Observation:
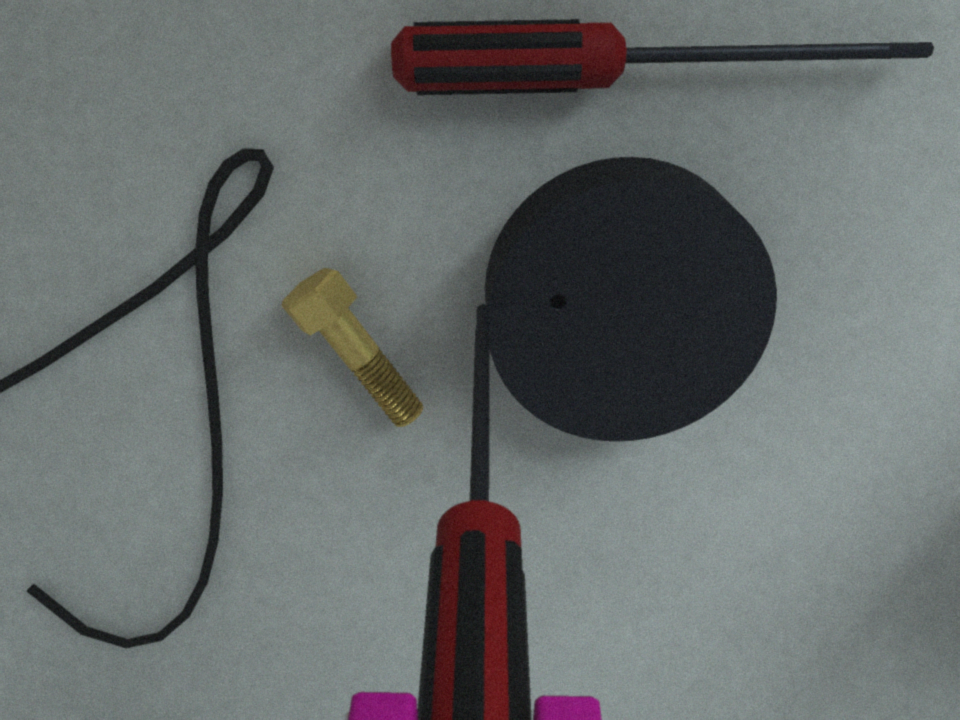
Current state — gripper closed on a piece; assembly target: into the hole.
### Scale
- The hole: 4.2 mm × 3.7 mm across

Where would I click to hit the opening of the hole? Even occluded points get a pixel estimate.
[558, 302]

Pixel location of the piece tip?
[482, 309]

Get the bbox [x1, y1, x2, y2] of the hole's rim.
[550, 294, 566, 309]

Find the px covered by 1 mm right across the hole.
4.2

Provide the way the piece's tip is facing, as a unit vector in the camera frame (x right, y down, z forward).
[0.01, -0.56, 0.83]

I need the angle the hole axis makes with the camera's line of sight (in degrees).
25.2 deg

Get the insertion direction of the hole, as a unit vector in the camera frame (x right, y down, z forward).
[-0.02, -0.48, 0.88]

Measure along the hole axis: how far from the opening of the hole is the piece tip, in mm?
1.3 mm

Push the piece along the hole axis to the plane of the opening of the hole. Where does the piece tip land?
[482, 306]

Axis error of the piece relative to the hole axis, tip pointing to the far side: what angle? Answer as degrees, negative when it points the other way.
-4.8

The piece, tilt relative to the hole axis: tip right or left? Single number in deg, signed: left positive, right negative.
-2.6

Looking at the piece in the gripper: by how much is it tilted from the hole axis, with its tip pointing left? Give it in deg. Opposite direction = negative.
-2.6

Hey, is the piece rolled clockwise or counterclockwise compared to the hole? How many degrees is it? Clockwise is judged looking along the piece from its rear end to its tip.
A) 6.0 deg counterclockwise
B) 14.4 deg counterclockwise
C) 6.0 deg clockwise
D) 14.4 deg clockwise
D

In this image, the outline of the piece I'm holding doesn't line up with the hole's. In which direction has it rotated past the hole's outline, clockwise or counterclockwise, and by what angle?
Clockwise, 14.4°.
